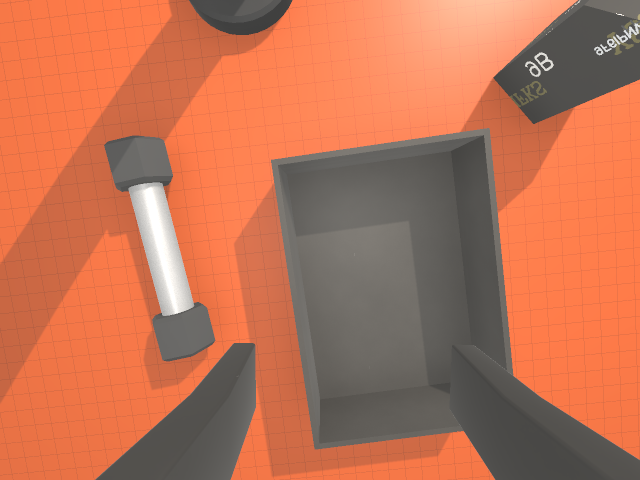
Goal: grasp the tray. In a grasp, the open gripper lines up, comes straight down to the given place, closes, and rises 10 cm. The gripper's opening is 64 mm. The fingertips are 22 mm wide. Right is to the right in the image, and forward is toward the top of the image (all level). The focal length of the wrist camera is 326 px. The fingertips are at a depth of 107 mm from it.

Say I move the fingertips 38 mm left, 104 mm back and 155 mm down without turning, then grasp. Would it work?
No.

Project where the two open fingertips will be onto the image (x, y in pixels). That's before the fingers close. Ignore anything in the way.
[250, 402] and [327, 403]
